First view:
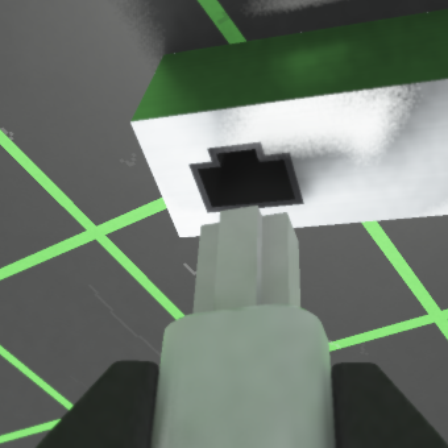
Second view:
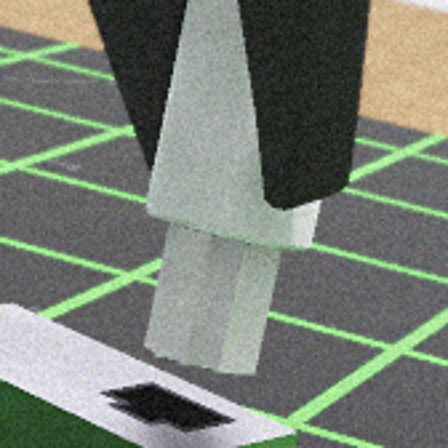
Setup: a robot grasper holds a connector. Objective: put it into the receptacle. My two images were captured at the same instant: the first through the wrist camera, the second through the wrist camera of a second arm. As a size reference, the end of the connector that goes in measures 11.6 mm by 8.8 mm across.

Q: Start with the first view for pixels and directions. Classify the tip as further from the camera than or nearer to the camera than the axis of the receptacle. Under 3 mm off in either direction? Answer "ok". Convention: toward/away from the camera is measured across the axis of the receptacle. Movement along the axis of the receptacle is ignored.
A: Further
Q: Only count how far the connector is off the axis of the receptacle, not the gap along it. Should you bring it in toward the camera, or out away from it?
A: In toward the camera
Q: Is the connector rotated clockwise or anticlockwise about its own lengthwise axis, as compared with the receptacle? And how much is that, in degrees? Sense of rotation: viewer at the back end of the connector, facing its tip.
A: 0 degrees
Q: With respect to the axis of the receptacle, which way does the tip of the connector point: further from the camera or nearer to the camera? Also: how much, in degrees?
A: 8 degrees nearer
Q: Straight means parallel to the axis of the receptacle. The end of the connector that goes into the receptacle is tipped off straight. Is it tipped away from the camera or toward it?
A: toward
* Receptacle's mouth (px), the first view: (246, 184)
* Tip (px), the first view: (250, 231)
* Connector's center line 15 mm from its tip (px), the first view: (247, 336)
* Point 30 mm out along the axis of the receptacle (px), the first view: (201, 379)
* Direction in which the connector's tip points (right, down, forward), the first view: [0.02, -0.71, 0.70]
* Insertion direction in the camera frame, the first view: [0.14, -0.59, 0.80]
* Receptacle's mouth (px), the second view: (168, 406)
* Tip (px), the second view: (198, 362)
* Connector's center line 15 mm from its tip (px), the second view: (226, 232)
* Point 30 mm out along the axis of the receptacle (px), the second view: (206, 147)
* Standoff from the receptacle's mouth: 4.8 mm
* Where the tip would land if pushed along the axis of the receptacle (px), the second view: (192, 401)
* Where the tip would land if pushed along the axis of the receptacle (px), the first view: (255, 207)
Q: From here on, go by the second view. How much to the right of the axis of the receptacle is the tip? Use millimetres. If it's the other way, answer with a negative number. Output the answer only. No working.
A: 2.7
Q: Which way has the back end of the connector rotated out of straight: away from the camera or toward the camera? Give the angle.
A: Away from the camera, 11°
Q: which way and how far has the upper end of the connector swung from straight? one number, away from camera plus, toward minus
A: +11°
